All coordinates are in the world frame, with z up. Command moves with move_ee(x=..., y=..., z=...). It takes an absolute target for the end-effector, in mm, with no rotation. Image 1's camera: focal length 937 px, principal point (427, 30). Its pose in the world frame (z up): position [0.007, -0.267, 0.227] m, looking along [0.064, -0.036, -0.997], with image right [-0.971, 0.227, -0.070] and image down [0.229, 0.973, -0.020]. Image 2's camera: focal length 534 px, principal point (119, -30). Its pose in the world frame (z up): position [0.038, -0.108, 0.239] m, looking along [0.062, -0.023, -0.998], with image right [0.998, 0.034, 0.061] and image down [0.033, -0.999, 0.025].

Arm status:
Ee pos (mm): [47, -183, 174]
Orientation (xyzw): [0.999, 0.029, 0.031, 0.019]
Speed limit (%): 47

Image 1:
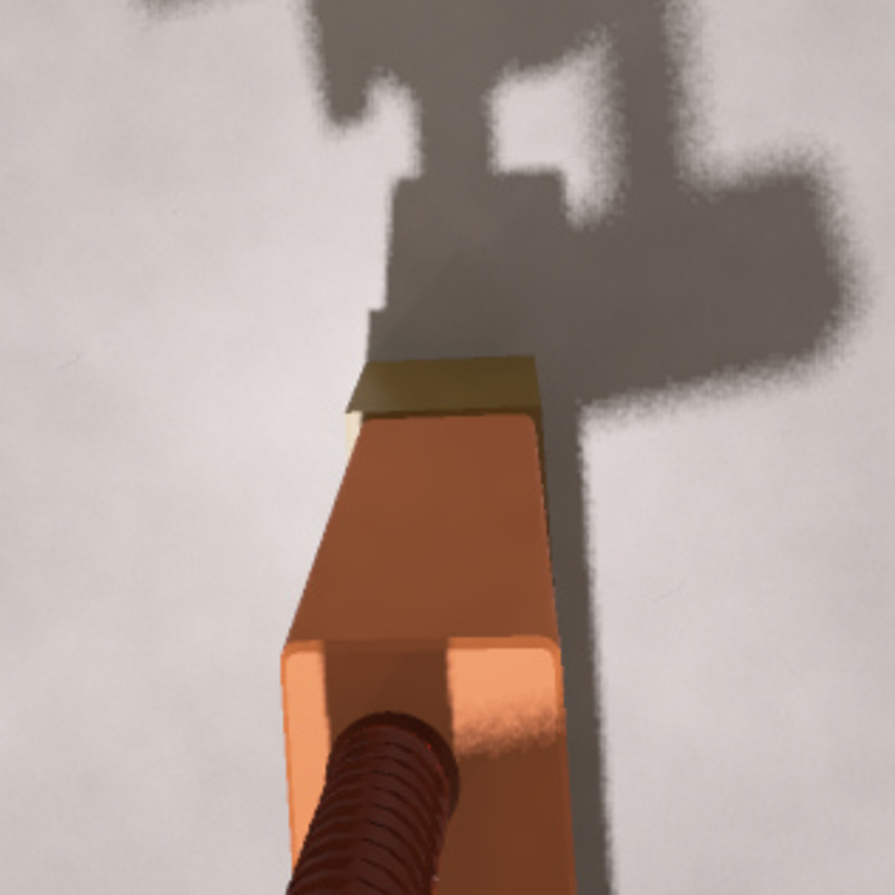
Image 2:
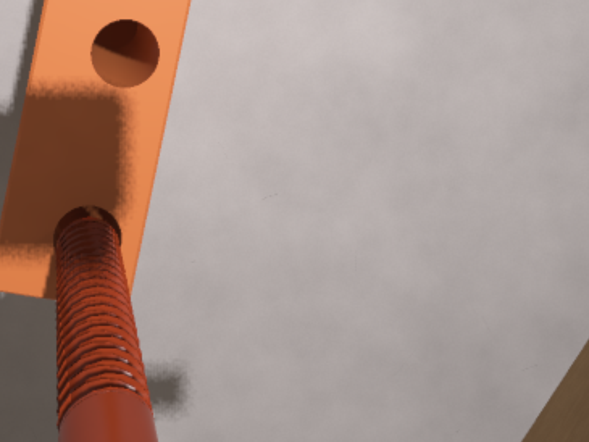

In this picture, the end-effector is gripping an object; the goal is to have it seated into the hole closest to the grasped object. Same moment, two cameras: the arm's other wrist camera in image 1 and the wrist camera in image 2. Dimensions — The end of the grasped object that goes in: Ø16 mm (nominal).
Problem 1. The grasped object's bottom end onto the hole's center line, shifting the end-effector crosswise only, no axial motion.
move_ee(x=47, y=-183, z=174)
